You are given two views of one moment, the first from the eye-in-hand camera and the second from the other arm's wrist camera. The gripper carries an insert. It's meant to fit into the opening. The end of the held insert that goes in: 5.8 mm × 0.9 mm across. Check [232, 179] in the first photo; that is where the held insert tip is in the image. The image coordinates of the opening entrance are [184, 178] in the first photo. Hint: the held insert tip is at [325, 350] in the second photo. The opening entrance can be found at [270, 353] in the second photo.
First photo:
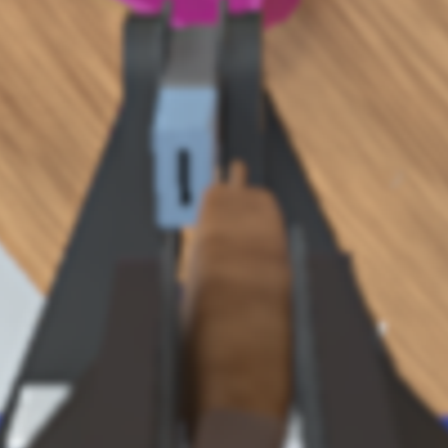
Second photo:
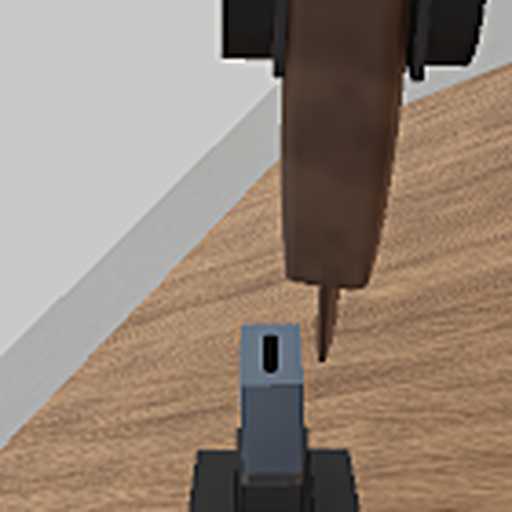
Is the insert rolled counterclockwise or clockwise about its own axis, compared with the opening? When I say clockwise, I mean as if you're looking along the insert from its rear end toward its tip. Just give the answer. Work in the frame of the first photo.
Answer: clockwise
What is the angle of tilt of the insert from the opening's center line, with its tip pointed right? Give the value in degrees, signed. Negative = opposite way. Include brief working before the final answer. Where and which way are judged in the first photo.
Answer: Tip at [232, 179]
30 mm back along its center line: [238, 381]
If it were straight, that would be at [216, 380]
The difference has a component of 21.8 px right
At about 13.94 px/mm, that's 21.8 / 13.94 = 1.6 mm
Its rear end leans asin(1.6 / 30) = 3° that way, so its tip points left
Answer: -3
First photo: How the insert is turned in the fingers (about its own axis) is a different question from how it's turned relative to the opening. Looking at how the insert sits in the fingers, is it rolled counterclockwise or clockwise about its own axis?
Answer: clockwise
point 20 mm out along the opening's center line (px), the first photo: [167, 301]
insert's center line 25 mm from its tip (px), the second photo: [348, 23]
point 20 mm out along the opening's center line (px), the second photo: [266, 100]
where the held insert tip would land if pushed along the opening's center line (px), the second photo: [325, 352]
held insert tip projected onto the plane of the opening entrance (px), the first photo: [232, 178]
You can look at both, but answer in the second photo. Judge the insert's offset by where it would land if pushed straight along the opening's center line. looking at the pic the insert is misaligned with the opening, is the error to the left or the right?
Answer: to the right
